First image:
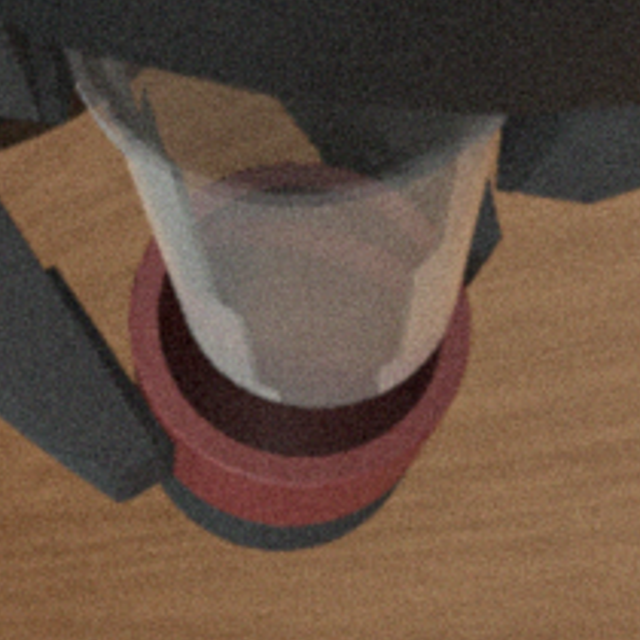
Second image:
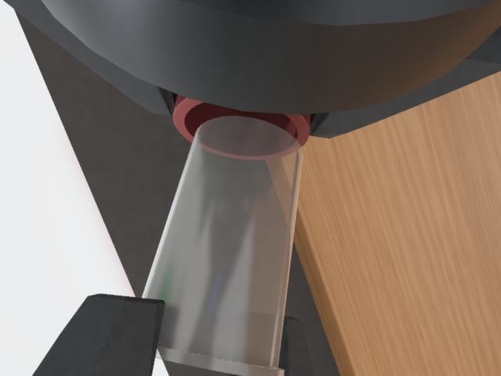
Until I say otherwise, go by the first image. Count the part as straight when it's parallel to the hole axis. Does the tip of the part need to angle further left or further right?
Further left
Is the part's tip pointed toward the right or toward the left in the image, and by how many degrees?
Toward the right, 6.6°
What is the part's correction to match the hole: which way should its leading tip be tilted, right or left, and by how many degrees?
Left, 6.6 degrees
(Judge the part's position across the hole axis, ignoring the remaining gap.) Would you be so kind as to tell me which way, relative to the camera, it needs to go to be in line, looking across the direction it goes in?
Toward the camera
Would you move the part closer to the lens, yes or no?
Yes
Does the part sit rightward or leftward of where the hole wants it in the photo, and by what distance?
Rightward, 1 mm
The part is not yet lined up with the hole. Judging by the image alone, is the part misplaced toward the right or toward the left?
Toward the right
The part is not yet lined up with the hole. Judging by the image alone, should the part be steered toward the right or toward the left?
Toward the left
